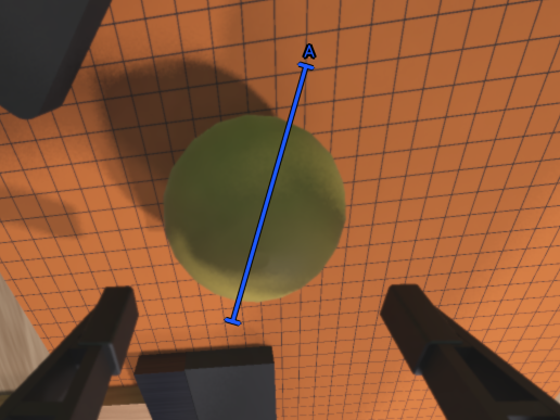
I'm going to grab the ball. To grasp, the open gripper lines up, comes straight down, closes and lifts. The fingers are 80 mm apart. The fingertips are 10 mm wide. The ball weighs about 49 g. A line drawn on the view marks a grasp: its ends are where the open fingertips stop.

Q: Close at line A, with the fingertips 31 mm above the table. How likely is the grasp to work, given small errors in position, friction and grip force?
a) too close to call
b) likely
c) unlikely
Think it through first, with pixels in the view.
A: Open fingertips: (232, 321) and (305, 66)
Way in: clear.
The fingers overlap it by 23 mm from their tips.
Width at the pads: 52 mm
Once gripped, the pads press on it about 10° from head-on.
Weight: about 49 g
Center of mass: (252, 213), 2 mm horizontally from the middle of where it's gripped
The pads can hold that.
Answer: b
